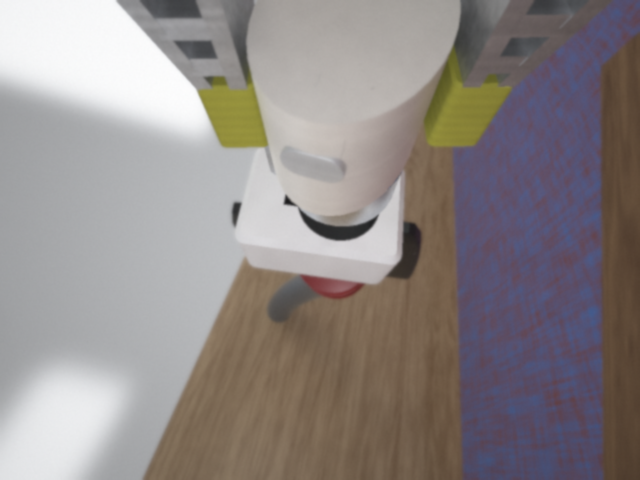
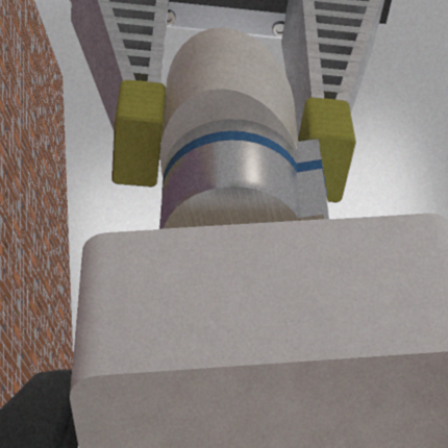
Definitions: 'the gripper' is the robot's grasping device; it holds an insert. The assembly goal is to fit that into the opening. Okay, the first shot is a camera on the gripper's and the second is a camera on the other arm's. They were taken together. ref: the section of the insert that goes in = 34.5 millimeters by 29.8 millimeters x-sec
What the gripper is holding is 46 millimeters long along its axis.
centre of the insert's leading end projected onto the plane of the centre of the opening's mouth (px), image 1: (333, 219)
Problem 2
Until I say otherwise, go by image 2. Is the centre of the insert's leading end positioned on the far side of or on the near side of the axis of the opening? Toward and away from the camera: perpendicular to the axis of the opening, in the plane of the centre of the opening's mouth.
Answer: far side
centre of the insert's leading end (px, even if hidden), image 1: (341, 180)
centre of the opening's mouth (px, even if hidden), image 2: (235, 309)
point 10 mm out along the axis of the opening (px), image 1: (342, 188)
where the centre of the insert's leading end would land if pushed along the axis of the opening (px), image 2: (242, 337)
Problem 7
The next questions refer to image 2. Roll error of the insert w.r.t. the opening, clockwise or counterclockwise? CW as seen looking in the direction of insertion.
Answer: clockwise
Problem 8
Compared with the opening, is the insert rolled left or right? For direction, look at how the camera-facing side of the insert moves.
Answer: left
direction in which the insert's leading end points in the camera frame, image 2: [0.02, 0.61, -0.79]
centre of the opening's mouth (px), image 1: (339, 202)
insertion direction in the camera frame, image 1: [-0.05, 0.37, 0.93]
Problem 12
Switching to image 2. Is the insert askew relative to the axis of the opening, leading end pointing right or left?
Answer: left
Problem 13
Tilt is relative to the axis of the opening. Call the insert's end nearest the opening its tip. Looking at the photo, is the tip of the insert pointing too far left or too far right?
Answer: It's pointing too far left.
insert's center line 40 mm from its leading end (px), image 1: (353, 48)
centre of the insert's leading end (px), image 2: (232, 241)
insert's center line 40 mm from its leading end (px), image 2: (231, 125)
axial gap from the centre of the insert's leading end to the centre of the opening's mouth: 25.5 mm
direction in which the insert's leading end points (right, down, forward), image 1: [0.01, 0.38, 0.92]
